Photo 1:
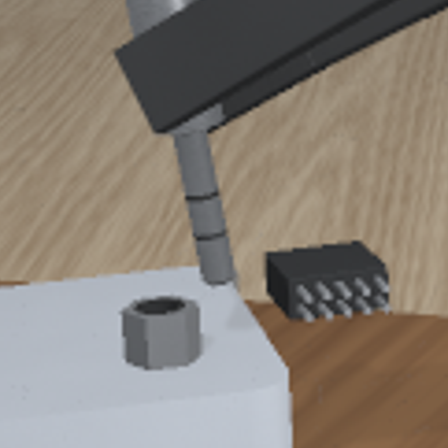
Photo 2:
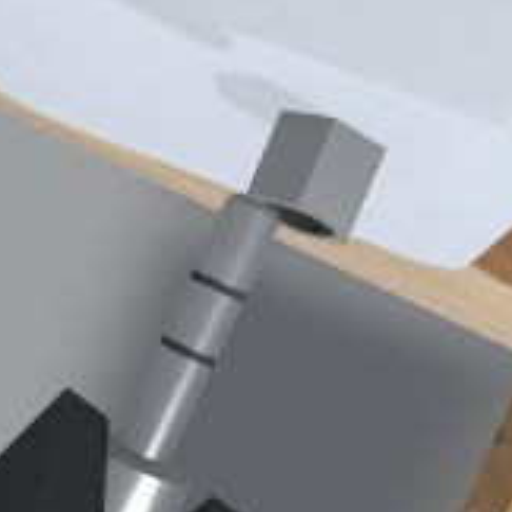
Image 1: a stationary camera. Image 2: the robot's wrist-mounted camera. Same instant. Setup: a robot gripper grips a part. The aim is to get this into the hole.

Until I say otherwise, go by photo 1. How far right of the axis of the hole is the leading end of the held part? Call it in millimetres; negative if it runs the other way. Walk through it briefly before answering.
Leading end at [220, 282], hole at [159, 306]
Gap along the axis ≈ 2.2 mm
Pushed straight in, it lands at [221, 293]
Its miss has a component of 61.9 px right
Scale that way ≈ 5.43 px/mm
Offset = 61.9 / 5.43 = 11.4 mm
=> 11.4
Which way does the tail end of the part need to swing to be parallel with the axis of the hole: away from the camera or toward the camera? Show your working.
If it were straight, the part would be seen about 73° from end-on
It's seen about 75° from end-on
Its tail end leans 75 - 73 = 2° away from the camera, so its leading end points toward the camera
=> Toward
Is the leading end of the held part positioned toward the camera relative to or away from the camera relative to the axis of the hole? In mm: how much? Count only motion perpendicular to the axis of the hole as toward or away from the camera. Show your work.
Photo 1: leading end at [220, 282], hole at [159, 306]
Photo 2: leading end at [257, 201], hole at [296, 220]
Let g be the gap along the axis, d the offset away from photo 1's camera, and s the offset to the right in photo 1
s ≈ 11.4 mm
In photo 1 it looks 3.7 mm out along the axis: 0.96 g + 0.3 d = 3.7
In photo 2 it looks -4.5 mm across the axis (right is positive): -1.0 d + 0.07 s = -4.5
Solving: g = 2.2 mm, d = 5.3 mm
=> 5.3 mm away
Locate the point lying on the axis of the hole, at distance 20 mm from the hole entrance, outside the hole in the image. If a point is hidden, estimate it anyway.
[151, 201]
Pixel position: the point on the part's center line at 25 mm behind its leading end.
[193, 152]
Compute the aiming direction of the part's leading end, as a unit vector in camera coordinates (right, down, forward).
[0.19, 0.94, 0.28]
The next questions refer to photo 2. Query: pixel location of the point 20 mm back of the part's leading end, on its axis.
[176, 375]
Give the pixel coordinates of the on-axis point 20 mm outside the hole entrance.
[228, 378]
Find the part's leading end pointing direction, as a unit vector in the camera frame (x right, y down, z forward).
[0.41, -0.89, -0.21]
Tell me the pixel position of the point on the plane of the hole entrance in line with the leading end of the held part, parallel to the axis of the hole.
[266, 181]
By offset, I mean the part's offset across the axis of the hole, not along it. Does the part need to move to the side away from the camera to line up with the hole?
Yes
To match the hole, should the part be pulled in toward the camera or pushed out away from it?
Pushed out
